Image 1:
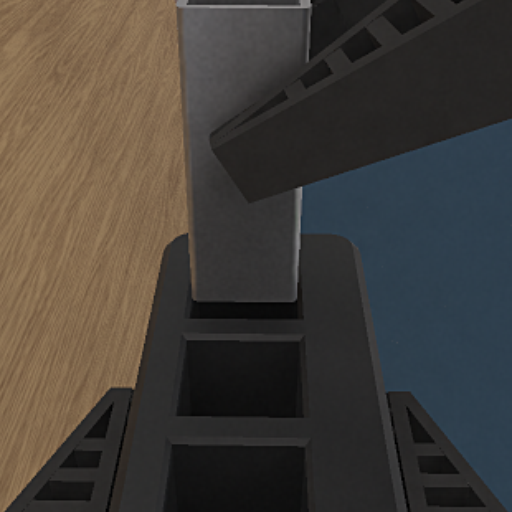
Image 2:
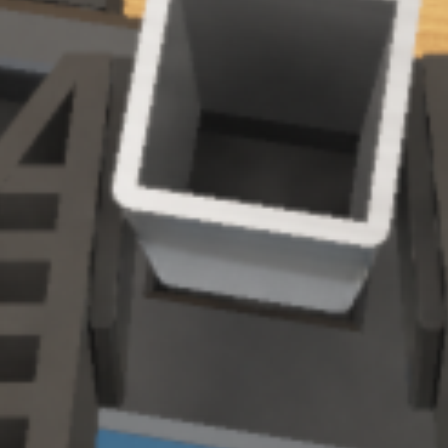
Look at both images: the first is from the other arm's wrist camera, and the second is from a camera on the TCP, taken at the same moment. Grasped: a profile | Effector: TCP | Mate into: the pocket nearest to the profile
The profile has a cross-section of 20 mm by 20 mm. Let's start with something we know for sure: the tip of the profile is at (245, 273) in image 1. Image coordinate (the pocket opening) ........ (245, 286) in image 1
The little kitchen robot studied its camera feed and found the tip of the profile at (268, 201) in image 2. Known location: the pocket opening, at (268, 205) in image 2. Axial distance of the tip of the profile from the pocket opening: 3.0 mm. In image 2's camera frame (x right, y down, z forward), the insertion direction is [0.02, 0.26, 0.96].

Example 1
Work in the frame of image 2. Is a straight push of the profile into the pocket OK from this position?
Yes. It's lined up and straight, so push it straight in.

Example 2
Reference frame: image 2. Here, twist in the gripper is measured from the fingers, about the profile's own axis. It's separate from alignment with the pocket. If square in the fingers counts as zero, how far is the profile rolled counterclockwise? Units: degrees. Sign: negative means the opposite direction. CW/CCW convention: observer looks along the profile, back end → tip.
-9

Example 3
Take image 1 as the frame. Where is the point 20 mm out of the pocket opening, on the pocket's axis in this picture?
(244, 194)

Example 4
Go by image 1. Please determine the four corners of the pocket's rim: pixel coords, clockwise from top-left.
(196, 259), (295, 260), (298, 317), (188, 315)

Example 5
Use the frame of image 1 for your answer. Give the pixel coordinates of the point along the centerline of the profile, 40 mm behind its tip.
(245, 66)

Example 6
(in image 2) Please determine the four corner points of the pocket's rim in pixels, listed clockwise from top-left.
(186, 92), (382, 123), (354, 322), (152, 289)

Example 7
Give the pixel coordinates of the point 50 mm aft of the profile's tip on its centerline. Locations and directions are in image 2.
(268, 95)

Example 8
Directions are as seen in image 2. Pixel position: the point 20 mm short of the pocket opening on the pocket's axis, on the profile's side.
(268, 172)

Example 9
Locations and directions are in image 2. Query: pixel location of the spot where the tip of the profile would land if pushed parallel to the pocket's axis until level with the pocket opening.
(268, 205)

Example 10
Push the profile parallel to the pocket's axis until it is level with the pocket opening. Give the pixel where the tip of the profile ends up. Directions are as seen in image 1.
(245, 286)
